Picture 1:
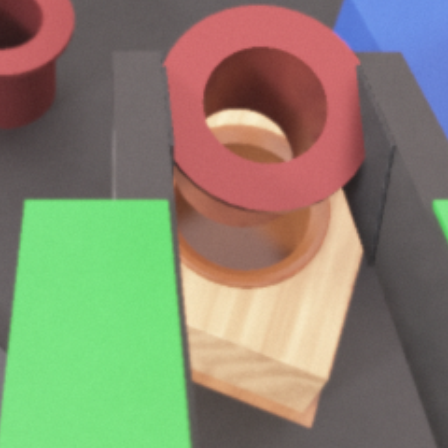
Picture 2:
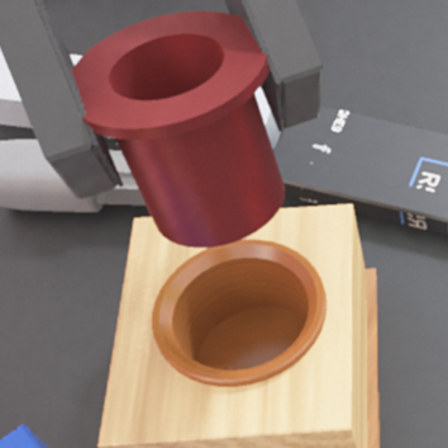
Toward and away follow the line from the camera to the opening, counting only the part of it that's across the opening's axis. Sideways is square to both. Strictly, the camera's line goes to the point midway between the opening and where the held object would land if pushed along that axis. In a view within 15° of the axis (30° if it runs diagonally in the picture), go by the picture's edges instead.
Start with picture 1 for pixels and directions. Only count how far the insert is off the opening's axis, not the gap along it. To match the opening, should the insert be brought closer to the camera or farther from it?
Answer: Farther

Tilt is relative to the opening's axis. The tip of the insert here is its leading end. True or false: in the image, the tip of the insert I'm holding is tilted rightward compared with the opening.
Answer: False

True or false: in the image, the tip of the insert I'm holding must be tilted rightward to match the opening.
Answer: True

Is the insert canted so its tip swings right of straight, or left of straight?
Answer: Left

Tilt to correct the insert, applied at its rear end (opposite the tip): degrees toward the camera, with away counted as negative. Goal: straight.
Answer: -9°

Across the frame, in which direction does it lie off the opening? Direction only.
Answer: left

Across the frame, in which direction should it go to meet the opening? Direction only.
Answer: right
